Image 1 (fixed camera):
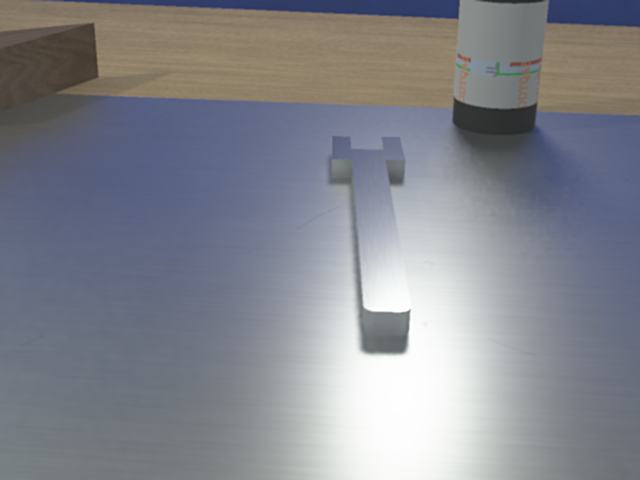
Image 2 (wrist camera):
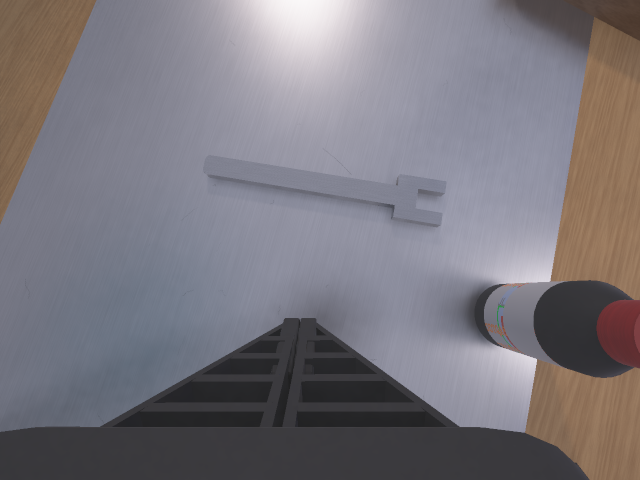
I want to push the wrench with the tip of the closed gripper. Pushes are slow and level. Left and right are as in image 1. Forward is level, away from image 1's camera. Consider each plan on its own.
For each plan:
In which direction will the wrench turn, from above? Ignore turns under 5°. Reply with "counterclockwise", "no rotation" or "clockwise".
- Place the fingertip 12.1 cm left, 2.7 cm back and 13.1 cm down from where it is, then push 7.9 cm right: counterclockwise
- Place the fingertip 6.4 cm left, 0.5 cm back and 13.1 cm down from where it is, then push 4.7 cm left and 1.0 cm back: clockwise
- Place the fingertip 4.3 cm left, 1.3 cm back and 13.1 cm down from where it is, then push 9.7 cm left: clockwise
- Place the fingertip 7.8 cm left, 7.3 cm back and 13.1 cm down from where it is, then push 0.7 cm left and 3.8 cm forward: no rotation
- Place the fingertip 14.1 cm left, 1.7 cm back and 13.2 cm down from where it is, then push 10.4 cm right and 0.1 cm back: counterclockwise
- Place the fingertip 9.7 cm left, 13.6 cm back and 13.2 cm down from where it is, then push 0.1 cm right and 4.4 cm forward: no rotation
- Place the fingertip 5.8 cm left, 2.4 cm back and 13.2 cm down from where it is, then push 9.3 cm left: clockwise
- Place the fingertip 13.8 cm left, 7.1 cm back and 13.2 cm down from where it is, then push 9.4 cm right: counterclockwise
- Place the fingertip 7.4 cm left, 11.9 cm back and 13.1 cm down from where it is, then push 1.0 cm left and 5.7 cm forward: no rotation
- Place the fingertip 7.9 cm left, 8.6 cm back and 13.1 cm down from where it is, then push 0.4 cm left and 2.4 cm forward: no rotation
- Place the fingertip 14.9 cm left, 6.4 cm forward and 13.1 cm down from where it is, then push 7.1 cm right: clockwise
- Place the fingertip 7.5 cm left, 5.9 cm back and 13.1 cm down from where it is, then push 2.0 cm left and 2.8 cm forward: clockwise
